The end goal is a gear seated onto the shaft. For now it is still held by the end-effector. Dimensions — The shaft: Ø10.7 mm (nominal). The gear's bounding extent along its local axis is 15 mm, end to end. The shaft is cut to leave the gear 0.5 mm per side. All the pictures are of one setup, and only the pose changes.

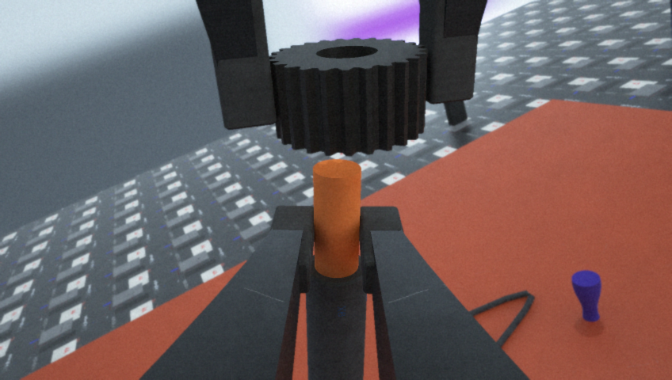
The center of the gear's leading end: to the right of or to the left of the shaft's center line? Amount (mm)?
Right, 3 mm
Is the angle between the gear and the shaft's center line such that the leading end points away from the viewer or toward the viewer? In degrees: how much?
Away, 1°
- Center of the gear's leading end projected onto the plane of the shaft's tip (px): (348, 177)

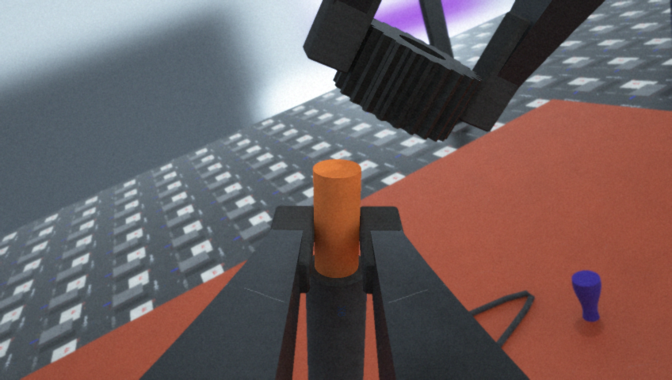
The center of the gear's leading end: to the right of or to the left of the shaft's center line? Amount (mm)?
Right, 12 mm
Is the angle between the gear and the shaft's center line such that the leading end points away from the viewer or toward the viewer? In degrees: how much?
0°
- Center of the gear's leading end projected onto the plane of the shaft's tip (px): (388, 150)

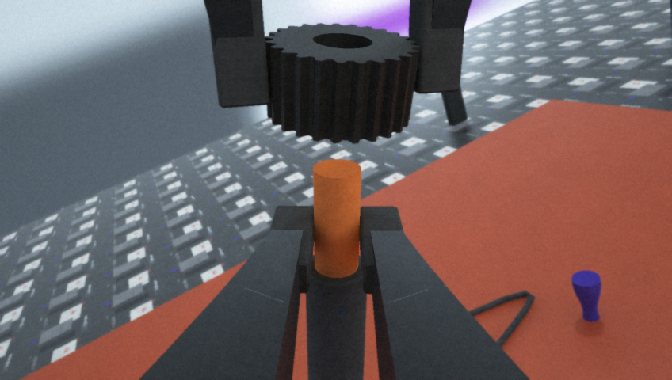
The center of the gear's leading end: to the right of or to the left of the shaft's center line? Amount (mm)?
0 mm
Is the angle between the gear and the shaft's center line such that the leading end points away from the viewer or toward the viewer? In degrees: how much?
Away, 6°
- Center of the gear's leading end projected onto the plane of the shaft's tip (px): (337, 167)

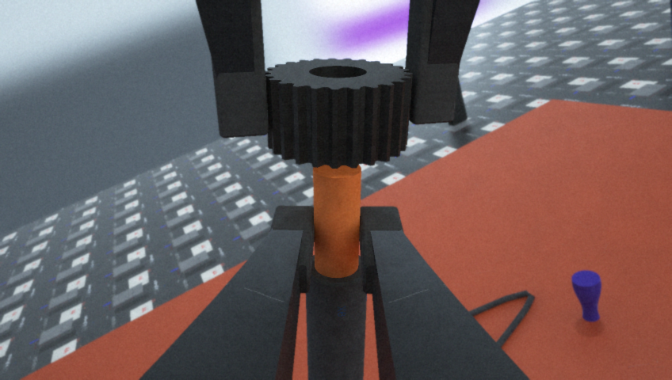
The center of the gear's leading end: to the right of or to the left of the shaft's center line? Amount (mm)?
0 mm
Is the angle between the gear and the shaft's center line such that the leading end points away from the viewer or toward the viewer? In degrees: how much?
0°
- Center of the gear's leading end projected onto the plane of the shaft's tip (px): (337, 168)
